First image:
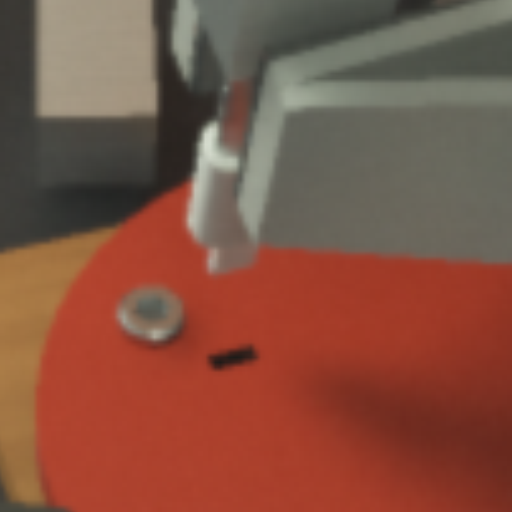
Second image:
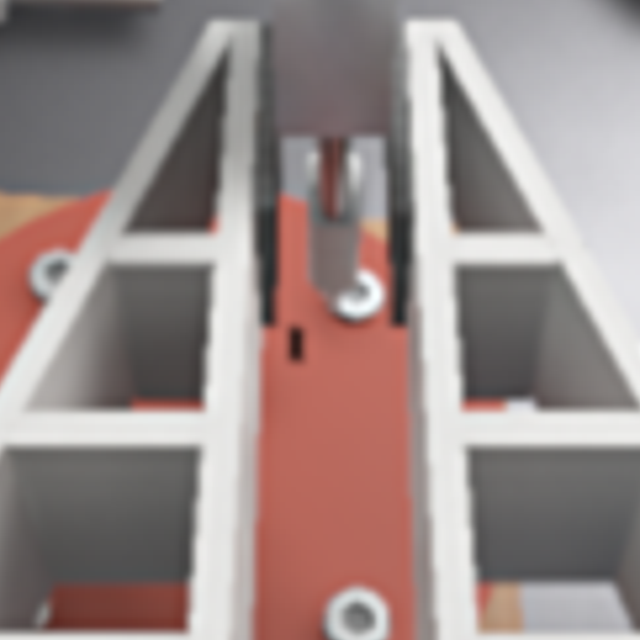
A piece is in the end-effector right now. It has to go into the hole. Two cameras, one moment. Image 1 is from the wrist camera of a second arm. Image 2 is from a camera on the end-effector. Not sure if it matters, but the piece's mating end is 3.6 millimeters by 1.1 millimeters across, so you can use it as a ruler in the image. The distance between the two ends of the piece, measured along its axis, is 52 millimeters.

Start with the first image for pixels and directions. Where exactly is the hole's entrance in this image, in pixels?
[232, 357]
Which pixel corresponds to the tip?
[231, 265]
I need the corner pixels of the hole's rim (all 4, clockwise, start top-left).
[206, 356], [252, 345], [259, 359], [213, 370]
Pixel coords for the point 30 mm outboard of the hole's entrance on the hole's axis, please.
[279, 92]
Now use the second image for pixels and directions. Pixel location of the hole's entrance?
[296, 344]
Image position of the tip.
[333, 295]
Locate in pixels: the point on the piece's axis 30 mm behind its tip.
[333, 79]
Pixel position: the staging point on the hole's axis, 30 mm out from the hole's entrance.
[332, 158]
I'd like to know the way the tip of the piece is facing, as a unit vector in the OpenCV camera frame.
[0.00, 0.64, 0.77]
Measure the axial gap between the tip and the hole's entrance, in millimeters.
8.8 mm
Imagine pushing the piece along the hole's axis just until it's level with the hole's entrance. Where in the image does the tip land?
[322, 344]
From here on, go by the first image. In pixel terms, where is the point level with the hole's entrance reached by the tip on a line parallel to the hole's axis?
[219, 335]
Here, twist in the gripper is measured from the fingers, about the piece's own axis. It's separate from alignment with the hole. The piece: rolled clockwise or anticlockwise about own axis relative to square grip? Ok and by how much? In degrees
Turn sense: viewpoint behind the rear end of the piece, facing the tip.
Hard to tell from this view: somewhere between 7° clockwise and 28° anticlockwise. I'd look again from closer, or from another side.
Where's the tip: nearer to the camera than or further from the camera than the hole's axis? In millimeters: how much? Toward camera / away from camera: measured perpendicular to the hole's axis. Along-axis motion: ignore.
further, 2.2 mm
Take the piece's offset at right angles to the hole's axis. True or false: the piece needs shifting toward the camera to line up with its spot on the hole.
True
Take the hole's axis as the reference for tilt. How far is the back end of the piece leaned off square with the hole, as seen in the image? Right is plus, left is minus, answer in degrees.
2°
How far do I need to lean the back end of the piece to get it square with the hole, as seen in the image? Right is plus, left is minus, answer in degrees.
-2°
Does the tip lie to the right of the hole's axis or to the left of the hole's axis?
left
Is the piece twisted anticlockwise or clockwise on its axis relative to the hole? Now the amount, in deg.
Can't tell exactly from this view: somewhere between 9° clockwise and 25° anticlockwise. A closer look or another angle would help.
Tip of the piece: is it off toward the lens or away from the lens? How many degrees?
Away from the lens, 7°
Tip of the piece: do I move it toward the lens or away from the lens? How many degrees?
Toward the lens, 7°
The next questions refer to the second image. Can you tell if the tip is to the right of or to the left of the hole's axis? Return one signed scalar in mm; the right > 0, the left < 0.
+2.5
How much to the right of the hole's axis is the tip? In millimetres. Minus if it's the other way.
+2.5
